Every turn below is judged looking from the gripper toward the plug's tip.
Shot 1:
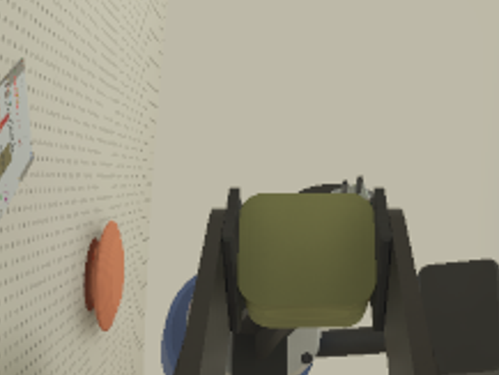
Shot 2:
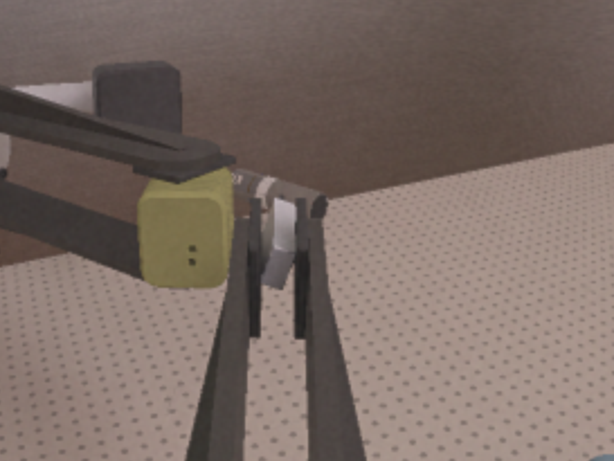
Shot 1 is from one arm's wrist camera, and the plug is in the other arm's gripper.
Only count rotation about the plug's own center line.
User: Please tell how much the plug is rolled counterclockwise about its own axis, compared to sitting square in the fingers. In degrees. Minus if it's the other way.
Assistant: -18.7

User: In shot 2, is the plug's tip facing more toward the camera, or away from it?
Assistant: away

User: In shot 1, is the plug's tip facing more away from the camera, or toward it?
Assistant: toward

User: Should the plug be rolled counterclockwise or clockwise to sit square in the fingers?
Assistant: counterclockwise
